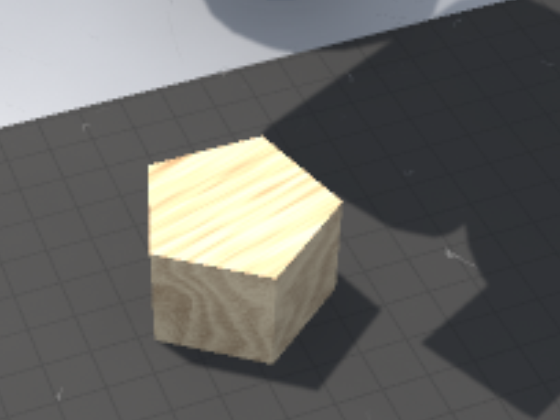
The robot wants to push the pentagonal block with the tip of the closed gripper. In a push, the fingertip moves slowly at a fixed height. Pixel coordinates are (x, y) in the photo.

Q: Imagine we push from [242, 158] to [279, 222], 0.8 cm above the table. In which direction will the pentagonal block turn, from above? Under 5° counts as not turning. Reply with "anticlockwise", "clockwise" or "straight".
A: clockwise
